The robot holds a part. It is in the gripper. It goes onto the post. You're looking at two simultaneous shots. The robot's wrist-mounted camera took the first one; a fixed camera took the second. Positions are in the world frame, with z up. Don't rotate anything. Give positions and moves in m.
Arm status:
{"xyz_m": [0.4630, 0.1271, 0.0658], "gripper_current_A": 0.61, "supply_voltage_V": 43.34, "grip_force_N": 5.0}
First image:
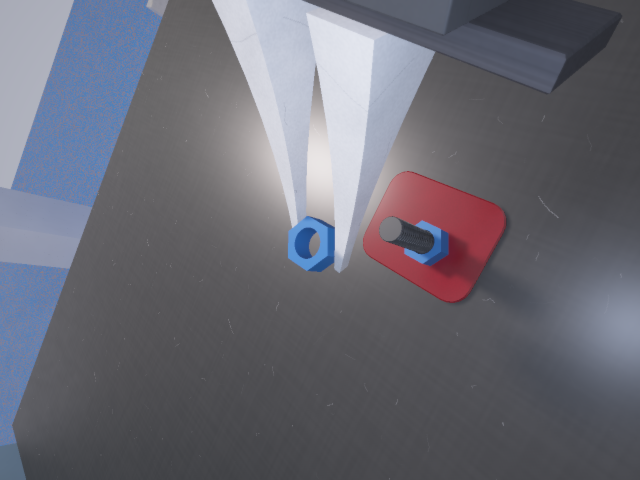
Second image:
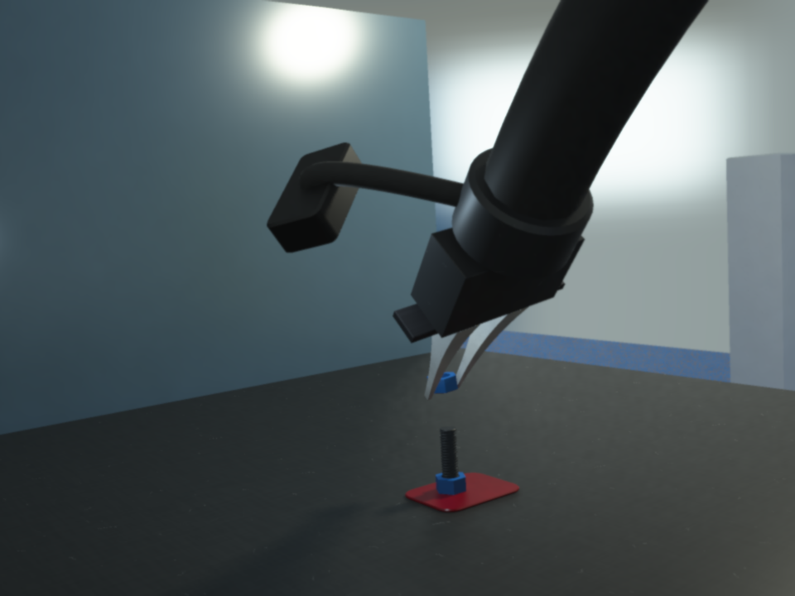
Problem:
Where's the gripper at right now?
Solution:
[0.4630, 0.1271, 0.0658]
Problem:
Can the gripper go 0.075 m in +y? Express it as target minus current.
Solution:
[0.0000, 0.0750, 0.0000]
